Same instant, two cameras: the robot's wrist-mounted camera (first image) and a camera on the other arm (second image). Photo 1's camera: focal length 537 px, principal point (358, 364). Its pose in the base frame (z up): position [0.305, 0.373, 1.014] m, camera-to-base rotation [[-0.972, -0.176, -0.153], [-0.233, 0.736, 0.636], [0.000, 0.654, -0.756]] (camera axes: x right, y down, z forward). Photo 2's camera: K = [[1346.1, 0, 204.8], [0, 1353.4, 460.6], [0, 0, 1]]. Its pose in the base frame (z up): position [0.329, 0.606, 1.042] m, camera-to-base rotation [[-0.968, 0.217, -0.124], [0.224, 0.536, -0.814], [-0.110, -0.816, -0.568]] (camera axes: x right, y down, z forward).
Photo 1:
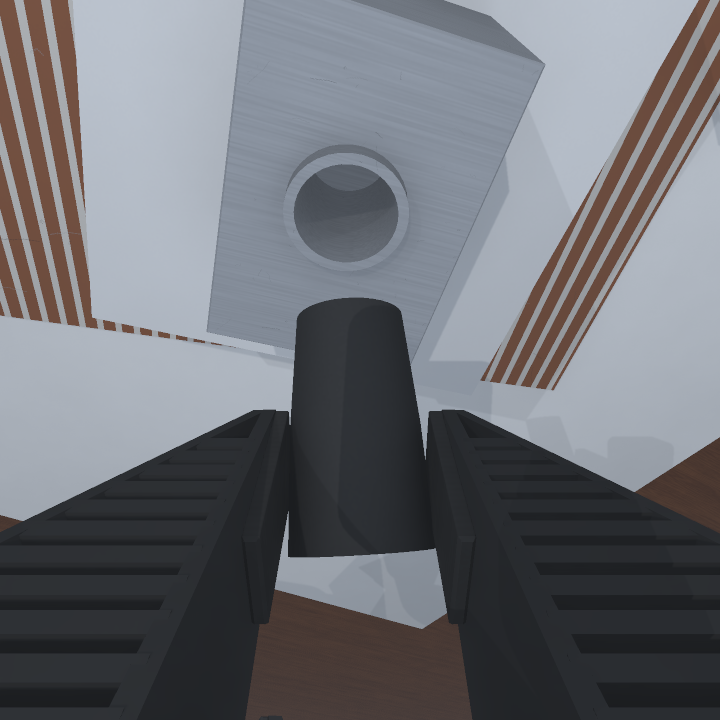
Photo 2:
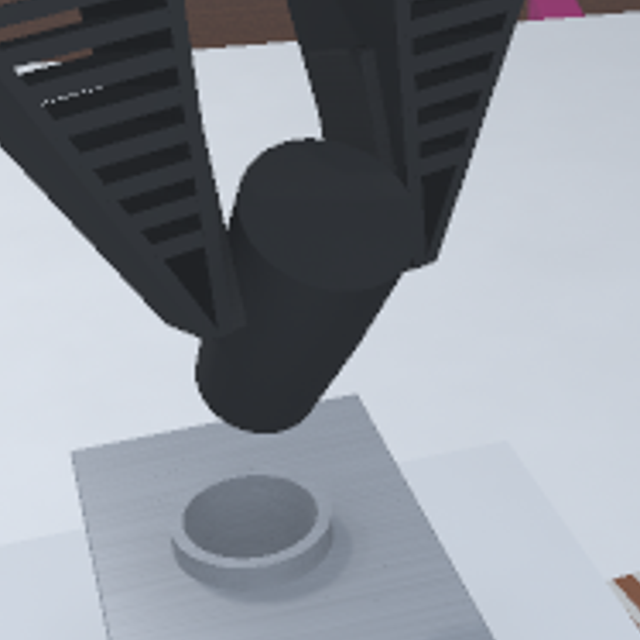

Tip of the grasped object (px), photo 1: (349, 319)
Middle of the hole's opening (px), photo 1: (346, 216)
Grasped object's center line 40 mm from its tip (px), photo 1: (361, 544)
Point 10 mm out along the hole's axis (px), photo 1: (345, 237)
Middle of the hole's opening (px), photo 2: (249, 515)
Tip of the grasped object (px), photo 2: (257, 378)
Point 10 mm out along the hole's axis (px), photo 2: (244, 467)
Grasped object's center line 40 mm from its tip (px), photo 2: (326, 218)
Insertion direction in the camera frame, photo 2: [0.11, 0.82, 0.57]
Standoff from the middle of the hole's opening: 30 mm
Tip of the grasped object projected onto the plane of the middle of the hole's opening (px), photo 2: (273, 531)
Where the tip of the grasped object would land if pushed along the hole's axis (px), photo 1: (351, 241)
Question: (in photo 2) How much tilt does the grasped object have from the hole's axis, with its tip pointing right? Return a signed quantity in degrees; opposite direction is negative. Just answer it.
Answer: -16
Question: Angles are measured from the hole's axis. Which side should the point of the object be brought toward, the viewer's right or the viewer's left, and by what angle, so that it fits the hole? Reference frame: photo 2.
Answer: The viewer's right, 16°
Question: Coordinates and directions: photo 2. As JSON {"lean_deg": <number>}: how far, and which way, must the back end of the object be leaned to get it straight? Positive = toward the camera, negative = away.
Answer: {"lean_deg": -28}
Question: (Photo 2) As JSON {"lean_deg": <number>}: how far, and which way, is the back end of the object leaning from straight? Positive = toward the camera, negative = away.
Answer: {"lean_deg": 28}
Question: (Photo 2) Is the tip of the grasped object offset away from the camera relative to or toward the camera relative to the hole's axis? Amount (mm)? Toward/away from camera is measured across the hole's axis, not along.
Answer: Toward, 5 mm
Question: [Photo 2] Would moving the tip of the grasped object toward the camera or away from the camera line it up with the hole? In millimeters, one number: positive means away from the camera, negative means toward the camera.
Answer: 5
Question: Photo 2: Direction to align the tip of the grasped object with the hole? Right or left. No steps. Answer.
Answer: Left
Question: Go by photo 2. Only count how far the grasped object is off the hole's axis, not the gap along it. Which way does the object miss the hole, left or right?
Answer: right
